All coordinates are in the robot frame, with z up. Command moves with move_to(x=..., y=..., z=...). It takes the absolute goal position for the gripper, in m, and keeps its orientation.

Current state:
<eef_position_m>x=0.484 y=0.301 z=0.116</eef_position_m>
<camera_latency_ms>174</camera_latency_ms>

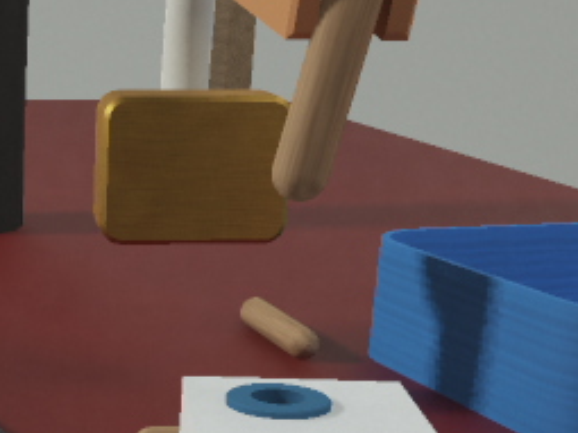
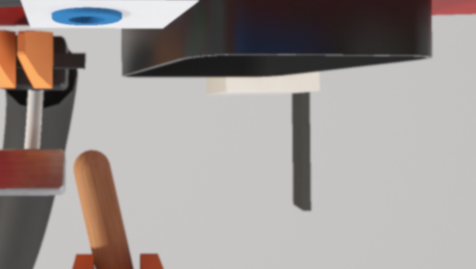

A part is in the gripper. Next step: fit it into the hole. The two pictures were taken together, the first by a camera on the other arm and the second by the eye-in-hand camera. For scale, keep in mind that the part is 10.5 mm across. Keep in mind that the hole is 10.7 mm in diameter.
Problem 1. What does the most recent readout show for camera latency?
174 ms
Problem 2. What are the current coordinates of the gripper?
x=0.484 y=0.301 z=0.116
